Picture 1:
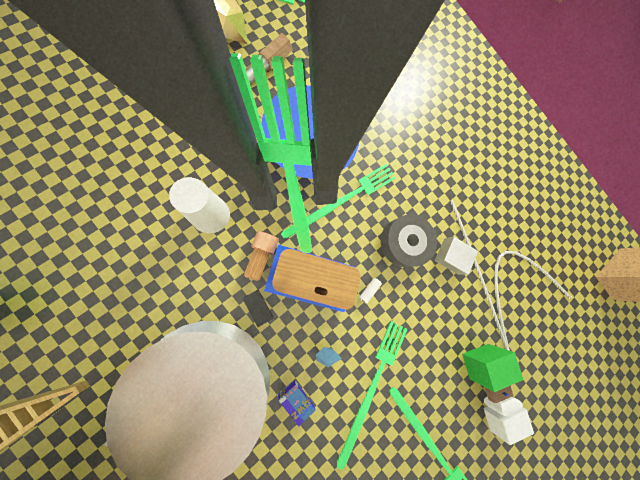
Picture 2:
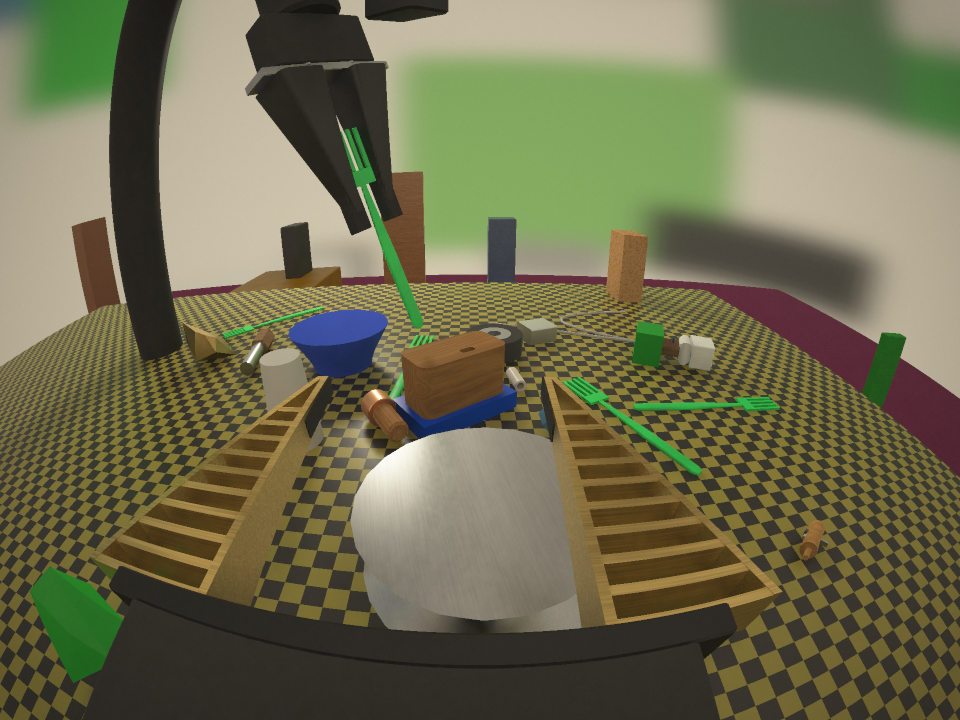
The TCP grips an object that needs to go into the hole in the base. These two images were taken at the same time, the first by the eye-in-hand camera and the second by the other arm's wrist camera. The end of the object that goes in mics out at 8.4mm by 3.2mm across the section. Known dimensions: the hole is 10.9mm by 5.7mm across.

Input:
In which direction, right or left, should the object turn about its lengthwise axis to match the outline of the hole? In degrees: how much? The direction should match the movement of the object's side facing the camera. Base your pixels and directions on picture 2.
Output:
left, 6 degrees
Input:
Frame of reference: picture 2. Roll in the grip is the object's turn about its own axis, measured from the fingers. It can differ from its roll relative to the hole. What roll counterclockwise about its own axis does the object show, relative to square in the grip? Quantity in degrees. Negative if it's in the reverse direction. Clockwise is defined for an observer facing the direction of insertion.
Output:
-13
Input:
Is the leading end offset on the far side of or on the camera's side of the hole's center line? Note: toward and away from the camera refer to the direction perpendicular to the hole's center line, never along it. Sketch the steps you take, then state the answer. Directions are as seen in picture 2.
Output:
Leading end at (419, 327), hole at (467, 349)
Gap along the axis ≈ 12.7 mm
Pushed straight in, it lands at (420, 345)
Its miss has a component of 6.2 px away from the camera
Scale that way ≈ 0.6 px/mm
Offset = 6.2 / 0.6 = 10.3 mm
Final answer: far side
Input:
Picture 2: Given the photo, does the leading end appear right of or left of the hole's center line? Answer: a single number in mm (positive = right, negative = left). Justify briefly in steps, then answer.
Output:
Leading end at (419, 327), hole at (467, 349)
Gap along the axis ≈ 12.7 mm
Pushed straight in, it lands at (420, 345)
Its miss has a component of 46.4 px left
Scale that way ≈ 1.52 px/mm
Offset = 46.4 / 1.52 = 30.5 mm
Final answer: -30.5
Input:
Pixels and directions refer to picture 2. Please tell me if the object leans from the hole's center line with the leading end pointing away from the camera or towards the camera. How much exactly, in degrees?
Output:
towards, 2 degrees
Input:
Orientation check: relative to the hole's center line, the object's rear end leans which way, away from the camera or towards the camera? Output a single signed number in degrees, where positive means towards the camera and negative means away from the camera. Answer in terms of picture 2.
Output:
-2
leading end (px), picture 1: (306, 251)
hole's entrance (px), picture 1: (321, 291)
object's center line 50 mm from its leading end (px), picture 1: (300, 220)
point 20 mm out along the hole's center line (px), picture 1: (326, 292)
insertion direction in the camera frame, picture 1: [-0.17, 0.13, 0.98]
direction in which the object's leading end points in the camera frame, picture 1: [0.02, 0.39, 0.92]
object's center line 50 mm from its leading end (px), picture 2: (391, 256)
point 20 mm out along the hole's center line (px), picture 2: (467, 320)
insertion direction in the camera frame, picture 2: [0.00, 0.91, 0.42]
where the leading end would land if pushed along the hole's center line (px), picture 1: (304, 253)
